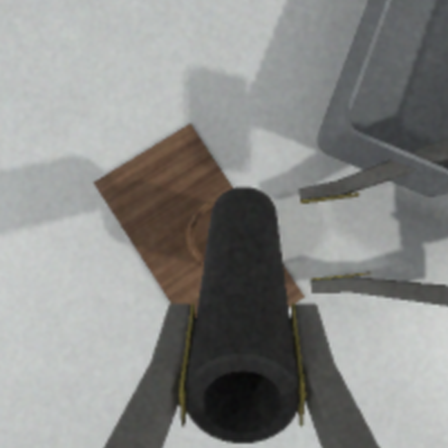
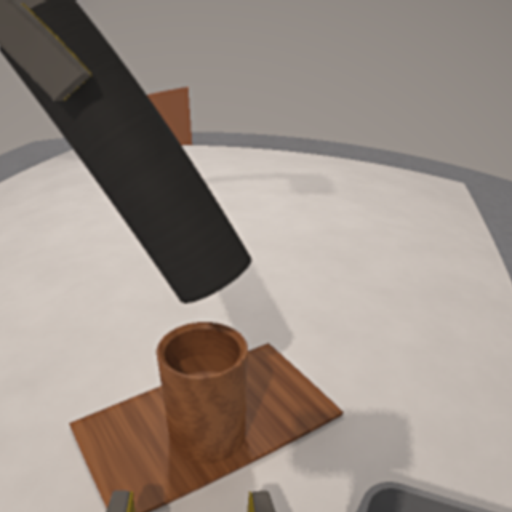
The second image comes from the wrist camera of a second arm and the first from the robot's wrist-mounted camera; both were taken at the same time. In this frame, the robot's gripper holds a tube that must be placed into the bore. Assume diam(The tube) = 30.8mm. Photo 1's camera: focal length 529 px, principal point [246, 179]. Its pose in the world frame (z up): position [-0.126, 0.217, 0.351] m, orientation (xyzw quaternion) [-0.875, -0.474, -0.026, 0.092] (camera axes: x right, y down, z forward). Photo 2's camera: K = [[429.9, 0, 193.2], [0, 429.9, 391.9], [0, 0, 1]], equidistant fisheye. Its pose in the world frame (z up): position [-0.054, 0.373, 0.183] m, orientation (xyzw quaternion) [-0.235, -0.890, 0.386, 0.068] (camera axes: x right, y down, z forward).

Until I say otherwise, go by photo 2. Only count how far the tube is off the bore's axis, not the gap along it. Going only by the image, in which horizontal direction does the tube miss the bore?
Rightward
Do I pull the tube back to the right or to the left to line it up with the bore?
left
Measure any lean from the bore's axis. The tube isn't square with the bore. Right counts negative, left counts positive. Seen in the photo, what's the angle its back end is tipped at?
28°
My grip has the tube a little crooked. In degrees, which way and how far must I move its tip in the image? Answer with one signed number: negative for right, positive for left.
28°
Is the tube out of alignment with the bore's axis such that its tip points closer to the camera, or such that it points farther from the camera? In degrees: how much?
Closer, 11 deg
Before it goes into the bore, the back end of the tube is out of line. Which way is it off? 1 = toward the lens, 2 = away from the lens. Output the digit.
2
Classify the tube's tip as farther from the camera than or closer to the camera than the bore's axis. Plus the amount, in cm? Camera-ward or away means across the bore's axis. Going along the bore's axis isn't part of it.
Closer, 0.59 cm
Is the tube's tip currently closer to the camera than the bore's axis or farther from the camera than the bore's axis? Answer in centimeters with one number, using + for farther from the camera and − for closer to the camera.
-0.59
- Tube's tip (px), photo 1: [244, 217]
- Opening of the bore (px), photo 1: [225, 234]
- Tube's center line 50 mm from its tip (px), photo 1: [243, 274]
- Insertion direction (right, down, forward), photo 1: [-0.13, 0.14, 0.98]
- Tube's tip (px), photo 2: [215, 278]
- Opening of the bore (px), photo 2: [201, 347]
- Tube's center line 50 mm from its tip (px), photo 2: [138, 162]
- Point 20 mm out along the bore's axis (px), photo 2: [199, 307]
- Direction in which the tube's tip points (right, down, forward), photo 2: [0.53, 0.71, 0.46]
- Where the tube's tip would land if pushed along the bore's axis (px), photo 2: [217, 355]
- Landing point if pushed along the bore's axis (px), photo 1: [235, 221]
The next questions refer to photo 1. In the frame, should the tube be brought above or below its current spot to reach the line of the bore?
Below
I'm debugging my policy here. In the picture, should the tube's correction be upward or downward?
Downward
